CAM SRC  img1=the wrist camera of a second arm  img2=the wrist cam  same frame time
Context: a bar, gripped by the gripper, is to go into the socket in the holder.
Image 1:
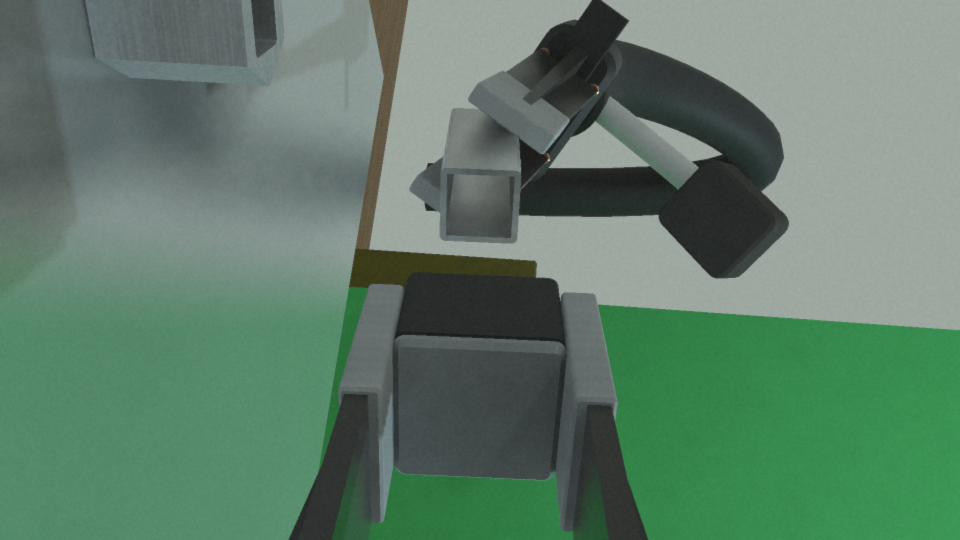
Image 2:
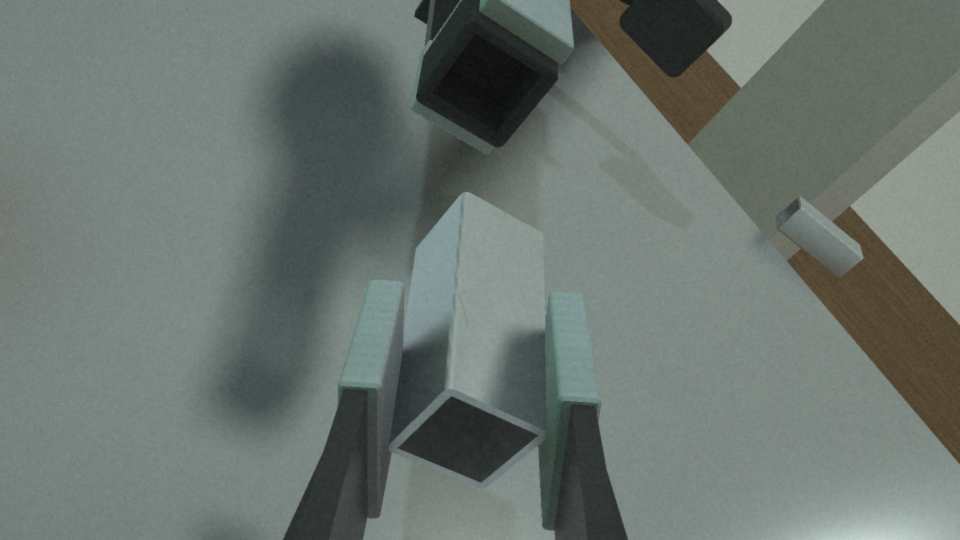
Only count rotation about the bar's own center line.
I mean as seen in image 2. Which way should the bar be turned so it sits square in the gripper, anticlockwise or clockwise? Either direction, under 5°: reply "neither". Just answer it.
Anticlockwise
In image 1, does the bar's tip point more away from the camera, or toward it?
Toward
